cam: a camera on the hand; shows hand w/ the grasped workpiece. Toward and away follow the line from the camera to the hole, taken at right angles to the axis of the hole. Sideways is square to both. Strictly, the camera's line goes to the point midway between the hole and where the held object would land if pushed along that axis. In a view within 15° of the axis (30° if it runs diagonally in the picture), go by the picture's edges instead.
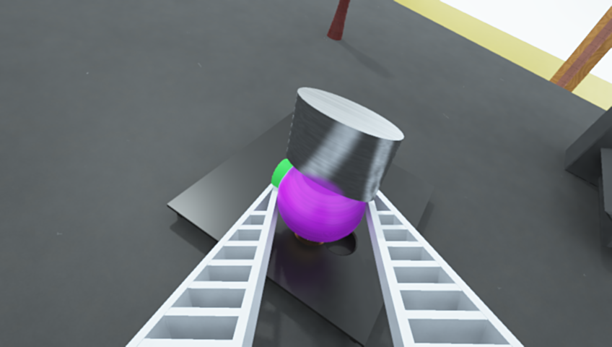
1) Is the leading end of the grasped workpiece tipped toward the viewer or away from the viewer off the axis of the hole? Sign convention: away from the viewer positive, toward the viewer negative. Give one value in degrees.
0
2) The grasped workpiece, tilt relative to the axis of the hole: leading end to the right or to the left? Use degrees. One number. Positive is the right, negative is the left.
3
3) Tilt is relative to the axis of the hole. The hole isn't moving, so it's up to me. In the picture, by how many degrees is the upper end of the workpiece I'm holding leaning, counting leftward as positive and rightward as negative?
3°
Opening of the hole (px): (339, 238)
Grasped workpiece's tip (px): (311, 231)
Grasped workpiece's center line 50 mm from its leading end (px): (335, 153)
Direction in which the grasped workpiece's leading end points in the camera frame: [-0.18, 0.71, 0.68]
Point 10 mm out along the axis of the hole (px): (346, 226)
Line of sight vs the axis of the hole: 38°
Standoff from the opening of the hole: 2.0 mm
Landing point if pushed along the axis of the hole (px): (310, 234)
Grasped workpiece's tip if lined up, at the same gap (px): (341, 236)
